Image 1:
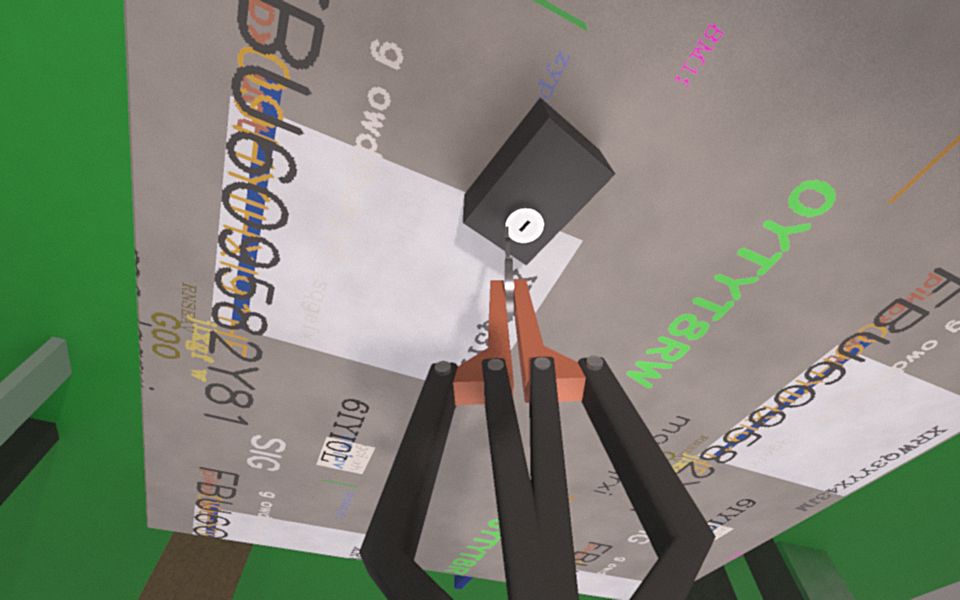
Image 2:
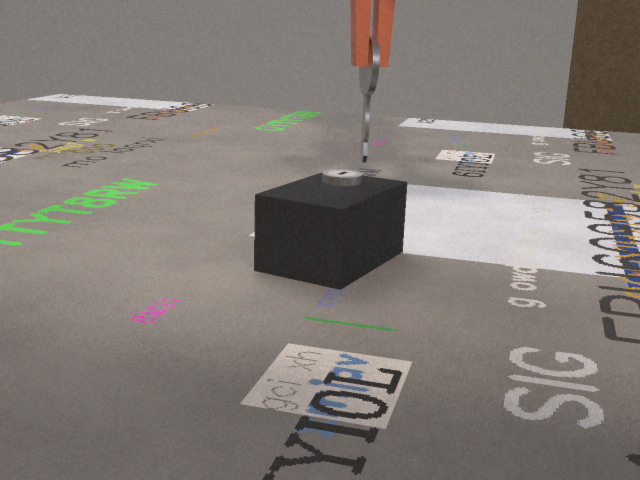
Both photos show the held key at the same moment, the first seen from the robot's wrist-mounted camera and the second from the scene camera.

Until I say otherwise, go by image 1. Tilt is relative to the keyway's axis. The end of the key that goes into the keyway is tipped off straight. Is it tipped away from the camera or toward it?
toward
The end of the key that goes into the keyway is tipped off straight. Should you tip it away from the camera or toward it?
away
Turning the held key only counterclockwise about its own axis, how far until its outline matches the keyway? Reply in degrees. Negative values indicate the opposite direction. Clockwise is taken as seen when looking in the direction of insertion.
-38.8
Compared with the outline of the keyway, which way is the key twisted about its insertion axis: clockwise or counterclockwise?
It's twisted counterclockwise.
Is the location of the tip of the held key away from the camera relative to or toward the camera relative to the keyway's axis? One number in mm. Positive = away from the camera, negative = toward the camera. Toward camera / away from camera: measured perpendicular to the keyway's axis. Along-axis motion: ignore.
-3.4
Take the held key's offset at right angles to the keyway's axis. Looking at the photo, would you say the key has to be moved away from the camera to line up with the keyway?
Yes
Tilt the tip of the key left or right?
Left
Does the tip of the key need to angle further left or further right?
Further left
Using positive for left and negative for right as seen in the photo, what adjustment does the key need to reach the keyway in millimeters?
-8.1 mm
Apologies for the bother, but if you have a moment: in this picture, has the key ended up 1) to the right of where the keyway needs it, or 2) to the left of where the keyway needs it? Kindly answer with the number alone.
2
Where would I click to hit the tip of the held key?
(506, 227)
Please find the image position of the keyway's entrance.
(524, 226)
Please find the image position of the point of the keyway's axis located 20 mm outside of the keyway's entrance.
(528, 248)
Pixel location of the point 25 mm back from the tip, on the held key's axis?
(507, 263)
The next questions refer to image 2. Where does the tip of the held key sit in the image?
(363, 162)
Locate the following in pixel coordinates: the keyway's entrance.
(342, 173)
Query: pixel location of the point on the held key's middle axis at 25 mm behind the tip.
(367, 102)
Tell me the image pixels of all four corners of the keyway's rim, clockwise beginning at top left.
(336, 174), (343, 171), (348, 172), (341, 174)
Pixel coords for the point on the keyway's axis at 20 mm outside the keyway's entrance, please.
(344, 126)
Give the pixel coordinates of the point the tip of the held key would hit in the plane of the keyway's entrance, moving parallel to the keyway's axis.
(363, 174)
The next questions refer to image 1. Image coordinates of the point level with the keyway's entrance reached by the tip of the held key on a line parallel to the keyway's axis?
(506, 222)
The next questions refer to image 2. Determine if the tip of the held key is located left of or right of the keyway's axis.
right
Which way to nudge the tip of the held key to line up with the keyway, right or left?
left
